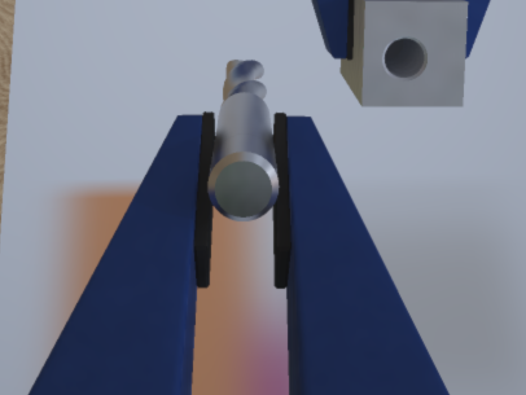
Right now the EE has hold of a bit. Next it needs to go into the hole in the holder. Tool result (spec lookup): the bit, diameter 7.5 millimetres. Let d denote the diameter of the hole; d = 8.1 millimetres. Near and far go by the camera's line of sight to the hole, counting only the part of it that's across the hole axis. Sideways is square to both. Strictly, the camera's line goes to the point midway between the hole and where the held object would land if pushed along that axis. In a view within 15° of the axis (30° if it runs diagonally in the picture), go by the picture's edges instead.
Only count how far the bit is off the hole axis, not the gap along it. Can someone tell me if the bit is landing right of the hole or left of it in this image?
It's landing left of it.
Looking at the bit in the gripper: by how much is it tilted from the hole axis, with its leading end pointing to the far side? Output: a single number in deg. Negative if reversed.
4
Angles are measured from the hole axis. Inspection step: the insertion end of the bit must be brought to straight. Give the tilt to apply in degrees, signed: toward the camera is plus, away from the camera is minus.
4°
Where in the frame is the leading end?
(245,69)
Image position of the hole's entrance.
(405,58)
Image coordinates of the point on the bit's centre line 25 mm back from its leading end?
(244,98)
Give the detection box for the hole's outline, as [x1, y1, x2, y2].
[385, 39, 424, 78]
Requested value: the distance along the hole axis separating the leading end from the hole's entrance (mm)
1.2
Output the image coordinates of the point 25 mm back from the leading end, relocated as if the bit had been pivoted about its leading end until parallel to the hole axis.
(249,107)
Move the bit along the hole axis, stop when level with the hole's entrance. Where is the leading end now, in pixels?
(244,68)
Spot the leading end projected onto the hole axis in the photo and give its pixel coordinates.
(406,60)
